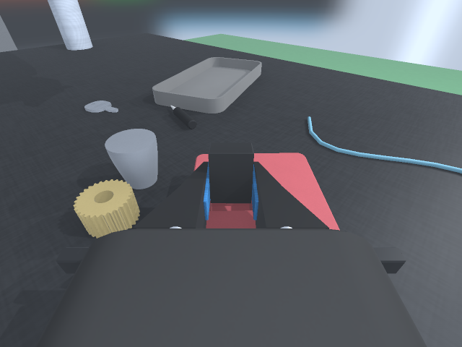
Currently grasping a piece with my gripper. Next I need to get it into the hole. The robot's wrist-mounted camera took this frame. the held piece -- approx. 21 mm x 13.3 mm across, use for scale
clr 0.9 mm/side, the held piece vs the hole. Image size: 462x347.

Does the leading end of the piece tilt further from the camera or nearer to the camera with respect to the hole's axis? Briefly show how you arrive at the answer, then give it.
Leading end at (230, 196)
20 mm back along its center line: (231, 163)
If it were straight, that would be at (230, 166)
The difference has a component of 4.2 px further from the camera
At about 1.21 px/mm, that's 4.2 / 1.21 = 3.5 mm
Its rear end leans asin(3.5 / 20) = 10° that way, so its leading end points nearer to the camera
Answer: Nearer

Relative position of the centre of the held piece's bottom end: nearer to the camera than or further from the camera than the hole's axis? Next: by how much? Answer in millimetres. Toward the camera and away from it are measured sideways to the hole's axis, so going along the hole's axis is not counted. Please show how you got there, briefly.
Leading end at (230, 196), hole at (231, 199)
Gap along the axis ≈ 5.0 mm
Pushed straight in, it lands at (230, 203)
Its miss has a component of 3.2 px nearer to the camera
Scale that way ≈ 1.29 px/mm
Offset = 3.2 / 1.29 = 2.5 mm
Answer: Nearer, 2.5 mm

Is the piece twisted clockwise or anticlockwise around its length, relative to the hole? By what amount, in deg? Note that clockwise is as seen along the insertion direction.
Clockwise, 1°

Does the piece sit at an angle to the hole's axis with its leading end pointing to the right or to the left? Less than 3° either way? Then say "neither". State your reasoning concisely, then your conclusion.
Leading end at (230, 196)
20 mm back along its center line: (231, 163)
If it were straight, that would be at (230, 166)
The difference has a component of 0.2 px to the right
At about 2.03 px/mm, that's 0.2 / 2.03 = 0.1 mm
Its rear end leans asin(0.1 / 20) = 0° that way
Answer: neither

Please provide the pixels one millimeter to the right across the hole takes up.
1.8

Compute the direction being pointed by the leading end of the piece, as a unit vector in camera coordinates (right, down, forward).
[0.00, 0.88, 0.48]
